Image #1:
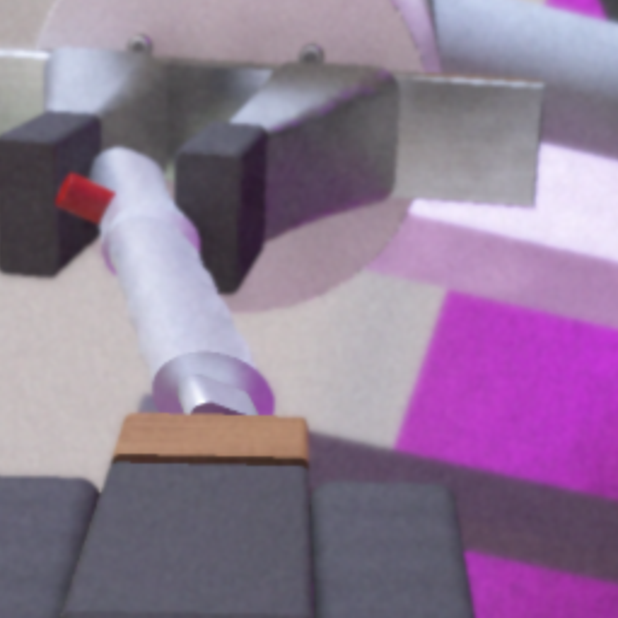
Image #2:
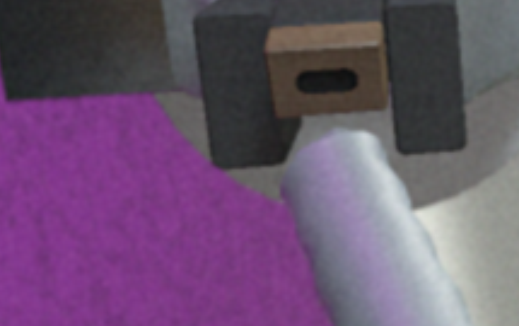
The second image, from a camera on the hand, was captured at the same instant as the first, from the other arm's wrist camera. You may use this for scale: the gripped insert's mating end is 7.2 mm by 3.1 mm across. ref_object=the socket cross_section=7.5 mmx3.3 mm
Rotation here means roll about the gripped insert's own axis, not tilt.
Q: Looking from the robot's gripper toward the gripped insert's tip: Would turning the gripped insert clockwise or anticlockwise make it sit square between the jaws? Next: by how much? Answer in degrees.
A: 26° clockwise
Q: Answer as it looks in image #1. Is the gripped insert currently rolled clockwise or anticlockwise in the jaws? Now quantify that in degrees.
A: 26° clockwise
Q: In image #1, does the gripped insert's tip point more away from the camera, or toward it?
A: Toward
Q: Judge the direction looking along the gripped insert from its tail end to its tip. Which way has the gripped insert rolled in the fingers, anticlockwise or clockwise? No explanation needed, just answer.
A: Anticlockwise
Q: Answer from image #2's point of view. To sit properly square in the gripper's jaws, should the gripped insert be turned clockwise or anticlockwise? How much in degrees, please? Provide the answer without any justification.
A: 26° clockwise
